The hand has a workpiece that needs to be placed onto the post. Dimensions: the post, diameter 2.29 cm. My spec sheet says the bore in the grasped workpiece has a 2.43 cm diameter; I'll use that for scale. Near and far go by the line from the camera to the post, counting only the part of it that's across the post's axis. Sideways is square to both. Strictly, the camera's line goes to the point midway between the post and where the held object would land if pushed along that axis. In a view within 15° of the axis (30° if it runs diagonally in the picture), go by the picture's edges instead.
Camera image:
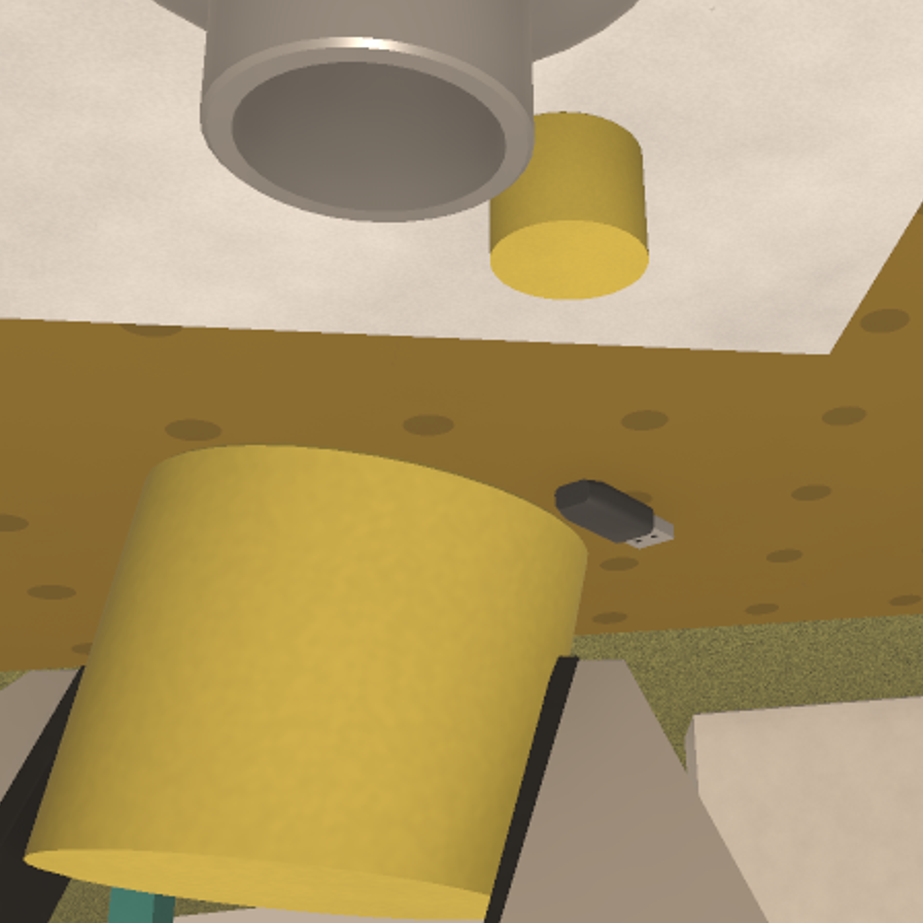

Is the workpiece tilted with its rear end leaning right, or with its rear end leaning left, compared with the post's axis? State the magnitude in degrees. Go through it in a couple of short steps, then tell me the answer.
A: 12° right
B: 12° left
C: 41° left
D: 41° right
Leading end at (376, 524)
20 mm back along its center line: (298, 837)
If it were straight, that would be at (369, 834)
The difference has a component of 71.7 px left
At about 18.15 px/mm, that's 71.7 / 18.15 = 4.0 mm
Its rear end leans asin(4.0 / 20) = 12° that way, so its leading end points right
Final answer: B
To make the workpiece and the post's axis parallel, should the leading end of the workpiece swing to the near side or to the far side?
far side
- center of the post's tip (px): (372, 142)
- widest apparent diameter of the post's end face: 322 px
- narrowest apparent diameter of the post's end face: 173 px
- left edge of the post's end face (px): (207, 130)
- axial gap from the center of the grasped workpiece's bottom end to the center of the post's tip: 30.2 mm
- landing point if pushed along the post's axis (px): (385, 144)
